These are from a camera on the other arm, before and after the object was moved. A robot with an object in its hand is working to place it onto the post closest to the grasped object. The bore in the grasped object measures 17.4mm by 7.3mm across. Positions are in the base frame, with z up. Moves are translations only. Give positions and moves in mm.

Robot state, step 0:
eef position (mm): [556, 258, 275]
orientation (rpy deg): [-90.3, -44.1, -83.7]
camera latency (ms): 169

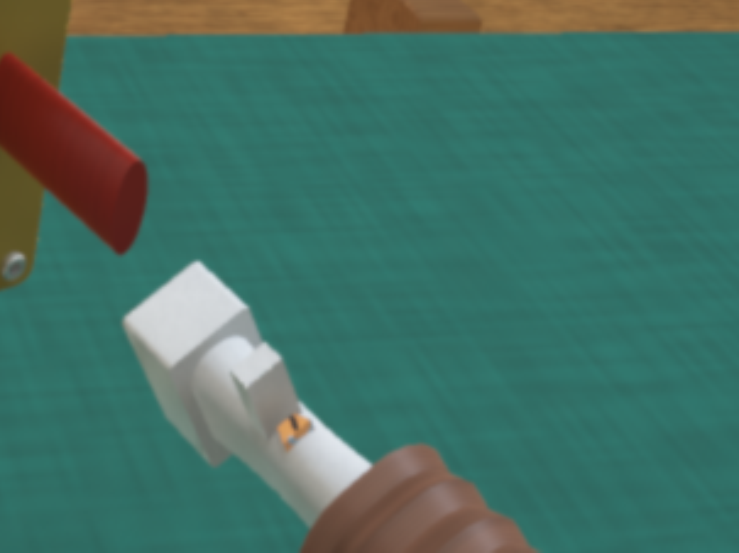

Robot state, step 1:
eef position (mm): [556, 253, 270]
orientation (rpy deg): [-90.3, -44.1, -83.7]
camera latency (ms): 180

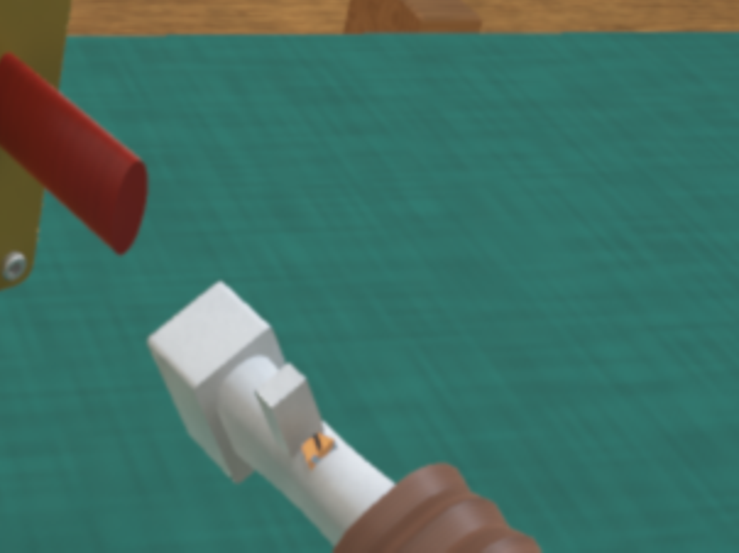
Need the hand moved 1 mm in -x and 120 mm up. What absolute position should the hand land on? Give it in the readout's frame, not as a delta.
[555, 253, 390]
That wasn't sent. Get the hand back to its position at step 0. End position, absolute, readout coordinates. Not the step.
[556, 258, 275]
